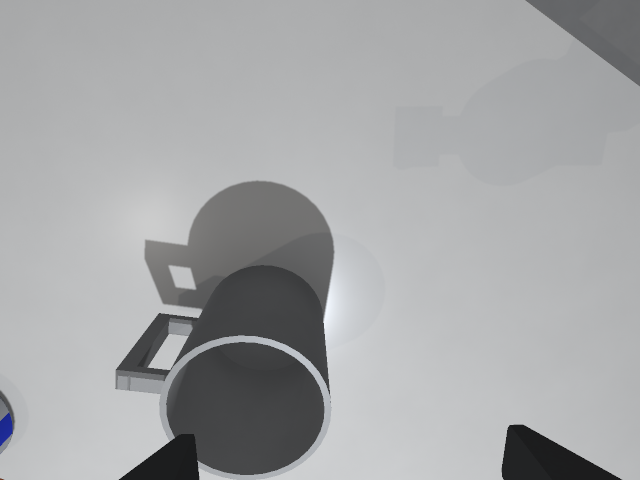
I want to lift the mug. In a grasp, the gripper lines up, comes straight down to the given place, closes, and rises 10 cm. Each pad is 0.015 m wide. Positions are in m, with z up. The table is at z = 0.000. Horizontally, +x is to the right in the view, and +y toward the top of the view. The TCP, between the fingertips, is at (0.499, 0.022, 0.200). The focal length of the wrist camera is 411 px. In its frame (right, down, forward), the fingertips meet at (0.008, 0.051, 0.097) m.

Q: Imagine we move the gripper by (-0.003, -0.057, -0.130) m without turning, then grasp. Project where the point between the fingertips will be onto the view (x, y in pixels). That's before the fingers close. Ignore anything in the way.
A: (321, 358)

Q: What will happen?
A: It's held firmly, and lifts cleanly.
